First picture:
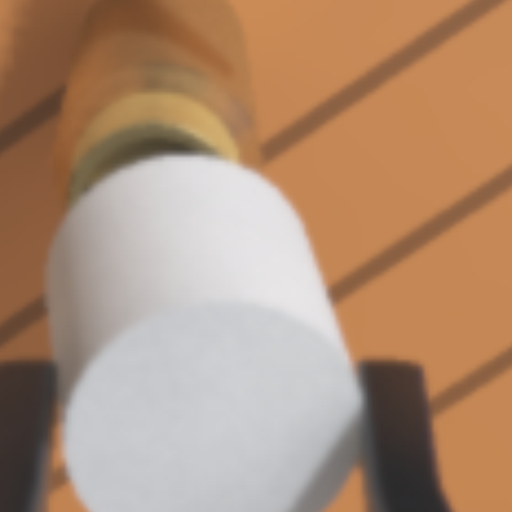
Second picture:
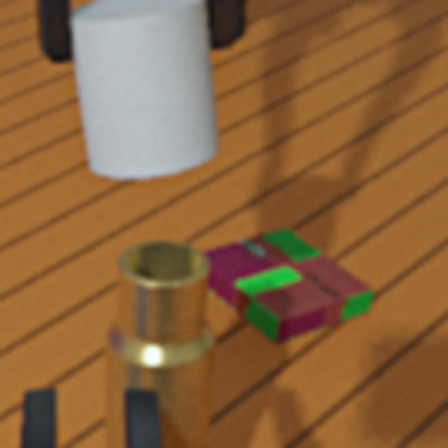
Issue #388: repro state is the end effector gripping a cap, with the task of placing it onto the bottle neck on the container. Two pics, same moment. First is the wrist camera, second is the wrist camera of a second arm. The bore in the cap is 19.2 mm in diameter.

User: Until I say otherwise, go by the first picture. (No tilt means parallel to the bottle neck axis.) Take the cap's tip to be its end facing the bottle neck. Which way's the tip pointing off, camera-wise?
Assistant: Toward the camera.
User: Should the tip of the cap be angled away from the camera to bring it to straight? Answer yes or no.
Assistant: yes
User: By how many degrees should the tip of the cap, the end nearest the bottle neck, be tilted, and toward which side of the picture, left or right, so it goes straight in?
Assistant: 7° to the right
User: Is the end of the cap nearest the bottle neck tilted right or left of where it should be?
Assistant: left
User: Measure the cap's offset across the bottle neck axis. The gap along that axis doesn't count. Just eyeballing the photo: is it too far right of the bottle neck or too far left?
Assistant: It's too far right.
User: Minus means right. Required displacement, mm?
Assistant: 2.4 mm
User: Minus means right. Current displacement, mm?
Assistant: -2.4 mm
